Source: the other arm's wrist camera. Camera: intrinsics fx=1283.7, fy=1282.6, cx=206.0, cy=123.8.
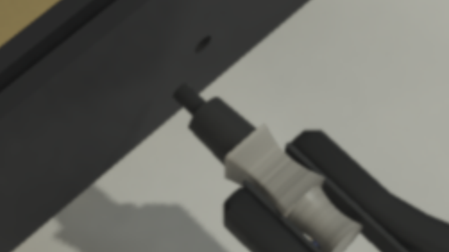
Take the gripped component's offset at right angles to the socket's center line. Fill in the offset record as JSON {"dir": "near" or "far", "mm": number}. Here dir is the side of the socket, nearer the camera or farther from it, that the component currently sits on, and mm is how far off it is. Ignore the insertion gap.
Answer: {"dir": "near", "mm": 4.0}
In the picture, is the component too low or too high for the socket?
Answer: It's too low in the picture.
